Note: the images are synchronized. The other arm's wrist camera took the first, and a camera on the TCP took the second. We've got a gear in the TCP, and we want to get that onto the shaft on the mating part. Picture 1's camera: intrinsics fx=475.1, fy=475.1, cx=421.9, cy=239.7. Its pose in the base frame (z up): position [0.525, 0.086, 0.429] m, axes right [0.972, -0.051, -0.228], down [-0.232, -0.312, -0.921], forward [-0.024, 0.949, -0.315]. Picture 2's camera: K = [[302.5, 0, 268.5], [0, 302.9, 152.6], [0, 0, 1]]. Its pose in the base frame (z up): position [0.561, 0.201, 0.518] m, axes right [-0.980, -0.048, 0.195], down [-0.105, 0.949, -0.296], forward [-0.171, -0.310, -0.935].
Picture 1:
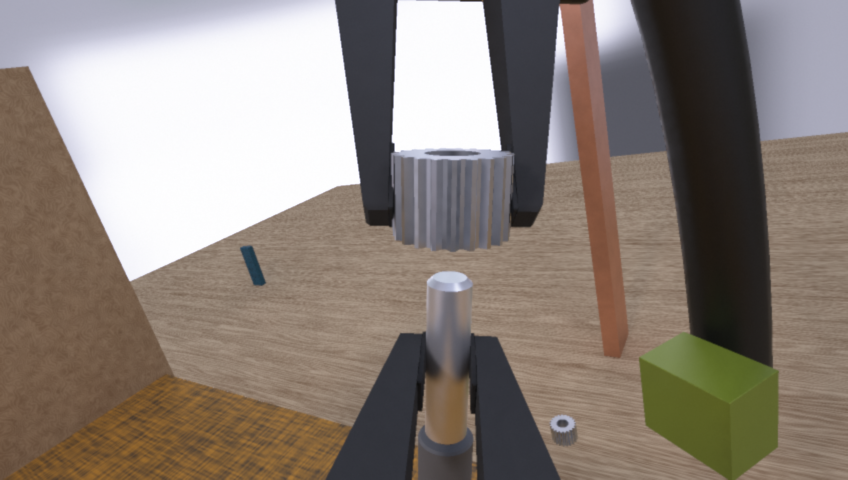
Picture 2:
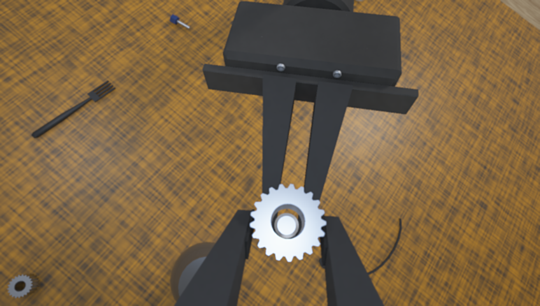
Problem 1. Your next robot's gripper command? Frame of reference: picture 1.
It's lined up and straight, so push it straight on.
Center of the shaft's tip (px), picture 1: (449, 277)
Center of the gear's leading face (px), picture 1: (450, 234)
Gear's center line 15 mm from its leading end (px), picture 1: (452, 169)
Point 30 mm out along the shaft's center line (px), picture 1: (453, 147)
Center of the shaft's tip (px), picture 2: (286, 225)
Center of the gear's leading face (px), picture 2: (286, 224)
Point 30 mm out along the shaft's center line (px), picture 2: (287, 220)
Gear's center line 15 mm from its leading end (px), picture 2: (287, 221)
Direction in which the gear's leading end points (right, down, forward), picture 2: [0.04, 0.28, 0.96]
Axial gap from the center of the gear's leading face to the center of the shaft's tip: 10.4 mm
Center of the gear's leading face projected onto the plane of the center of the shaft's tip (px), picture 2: (286, 225)
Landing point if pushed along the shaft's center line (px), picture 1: (449, 277)

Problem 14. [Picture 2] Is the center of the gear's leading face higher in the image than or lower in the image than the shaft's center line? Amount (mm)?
0.0 mm

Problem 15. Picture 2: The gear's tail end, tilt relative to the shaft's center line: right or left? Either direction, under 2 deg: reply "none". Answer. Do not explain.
none
